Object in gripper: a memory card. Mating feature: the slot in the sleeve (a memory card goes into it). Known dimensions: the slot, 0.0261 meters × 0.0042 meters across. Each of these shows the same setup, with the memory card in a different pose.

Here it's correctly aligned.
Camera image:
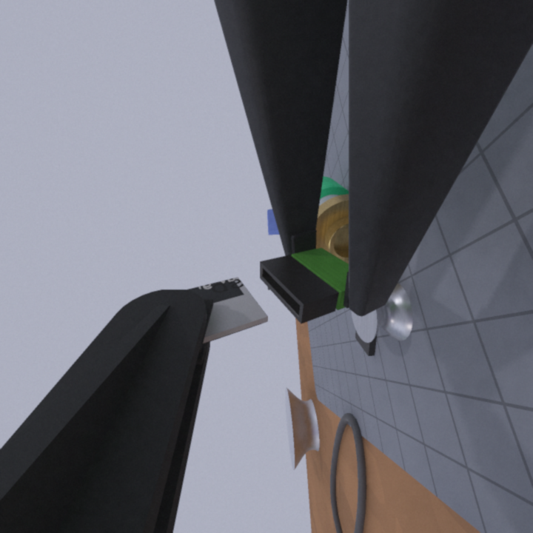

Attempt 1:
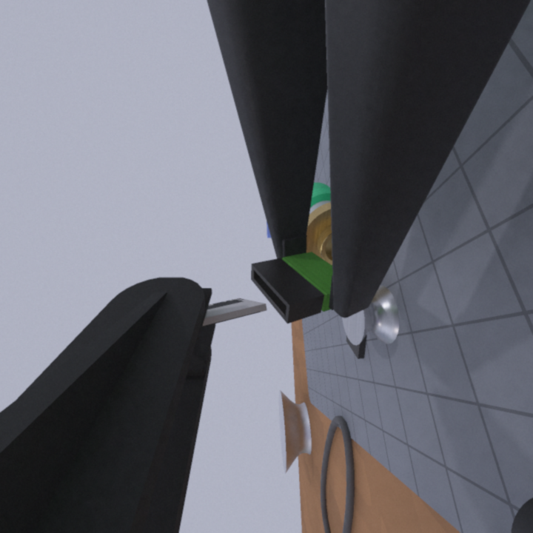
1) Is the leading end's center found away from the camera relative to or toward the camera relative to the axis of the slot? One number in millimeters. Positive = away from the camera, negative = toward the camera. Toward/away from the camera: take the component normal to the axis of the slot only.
-4
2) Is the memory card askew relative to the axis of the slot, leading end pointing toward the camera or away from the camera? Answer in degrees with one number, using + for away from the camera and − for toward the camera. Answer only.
1
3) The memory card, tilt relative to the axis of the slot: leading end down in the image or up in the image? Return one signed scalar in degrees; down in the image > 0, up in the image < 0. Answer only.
2
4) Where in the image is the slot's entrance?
(267, 290)
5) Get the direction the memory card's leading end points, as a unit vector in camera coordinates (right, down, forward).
[0.89, -0.15, 0.43]

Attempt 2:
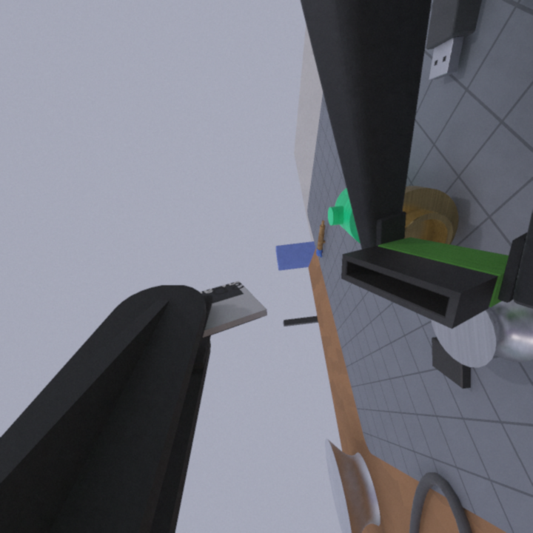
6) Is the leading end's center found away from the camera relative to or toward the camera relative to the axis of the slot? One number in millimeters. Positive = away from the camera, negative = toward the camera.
32
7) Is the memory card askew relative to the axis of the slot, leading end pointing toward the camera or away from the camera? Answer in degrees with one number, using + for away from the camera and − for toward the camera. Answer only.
-2
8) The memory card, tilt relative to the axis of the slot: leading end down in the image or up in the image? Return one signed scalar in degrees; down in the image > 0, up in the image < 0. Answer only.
-1
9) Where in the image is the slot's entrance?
(386, 284)
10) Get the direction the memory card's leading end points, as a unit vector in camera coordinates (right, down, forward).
[0.90, -0.24, 0.37]

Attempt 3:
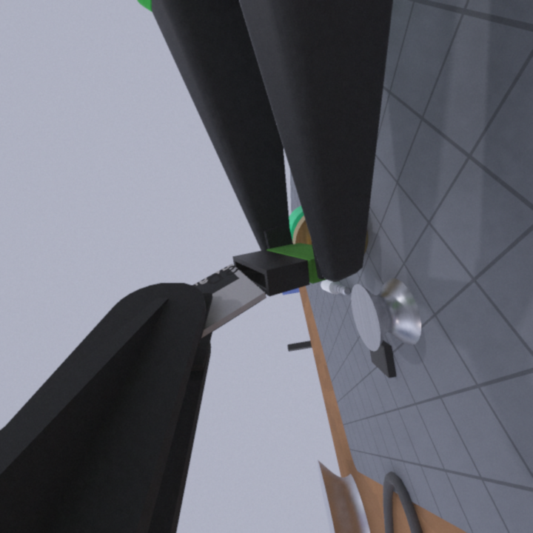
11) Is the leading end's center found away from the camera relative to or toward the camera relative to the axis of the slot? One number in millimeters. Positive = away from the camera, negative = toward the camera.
-1
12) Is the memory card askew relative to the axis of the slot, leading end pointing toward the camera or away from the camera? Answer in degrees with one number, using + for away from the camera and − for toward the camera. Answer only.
-5
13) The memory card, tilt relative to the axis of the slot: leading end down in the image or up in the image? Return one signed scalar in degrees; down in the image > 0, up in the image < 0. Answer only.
-16
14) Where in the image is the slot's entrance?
(248, 273)
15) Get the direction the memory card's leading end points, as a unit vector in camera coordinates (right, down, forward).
[0.82, -0.48, 0.31]
